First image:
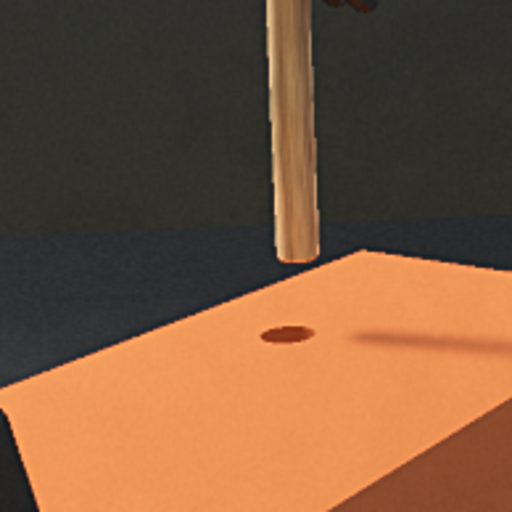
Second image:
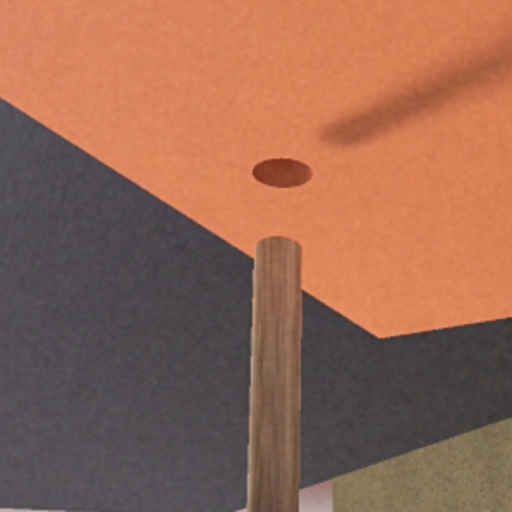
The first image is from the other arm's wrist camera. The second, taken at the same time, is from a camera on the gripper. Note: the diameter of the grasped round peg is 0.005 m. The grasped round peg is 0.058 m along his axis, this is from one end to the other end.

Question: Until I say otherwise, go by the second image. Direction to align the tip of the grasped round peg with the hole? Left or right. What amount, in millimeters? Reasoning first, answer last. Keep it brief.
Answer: Tip at x=278, y=244, hole at x=282, y=173
Gap along the axis ≈ 9.3 mm
Pushed straight in, it lands at x=280, y=165
Its miss has a component of 2.6 px left
Scale that way ≈ 9.12 px/mm
Offset = 2.6 / 9.12 = 0.3 mm
Answer: 0.3 mm right
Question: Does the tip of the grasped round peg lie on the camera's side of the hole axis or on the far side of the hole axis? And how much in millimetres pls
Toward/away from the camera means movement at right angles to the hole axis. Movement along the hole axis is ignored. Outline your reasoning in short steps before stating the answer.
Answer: The second image: tip at x=278, y=244, hole at x=282, y=173
The first image: tip at x=298, y=258, hole at x=287, y=334
Let g be the gap along the axis, d the offset away from the second image's camera, and s the offset to the right in the second image
s ≈ -0.3 mm
In the second image it looks 7.3 mm out along the axis: 0.88 g + 0.48 d = 7.3
In the first image it looks 1.6 mm across the axis (right is positive): -0.95 d + 0.3 s = 1.6
Solving: g = 9.3 mm, d = -1.8 mm
Answer: 1.8 mm to the camera's side
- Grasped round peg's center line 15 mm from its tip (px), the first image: x=293, y=137
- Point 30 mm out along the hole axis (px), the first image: x=277, y=92
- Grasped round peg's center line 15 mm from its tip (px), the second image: x=275, y=381
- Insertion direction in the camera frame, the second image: [0.00, -0.96, 0.29]
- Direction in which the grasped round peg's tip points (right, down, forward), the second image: [0.00, -0.96, 0.29]
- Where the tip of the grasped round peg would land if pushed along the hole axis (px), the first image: x=301, y=331
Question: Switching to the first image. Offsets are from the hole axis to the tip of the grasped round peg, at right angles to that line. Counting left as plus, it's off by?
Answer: -1.6 mm
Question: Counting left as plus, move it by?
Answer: 1.6 mm
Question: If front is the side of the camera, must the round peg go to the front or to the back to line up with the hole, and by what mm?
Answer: To the front, 0.8 mm.
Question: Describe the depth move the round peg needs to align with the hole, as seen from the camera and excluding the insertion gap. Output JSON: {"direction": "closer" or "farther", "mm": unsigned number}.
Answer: {"direction": "closer", "mm": 0.8}
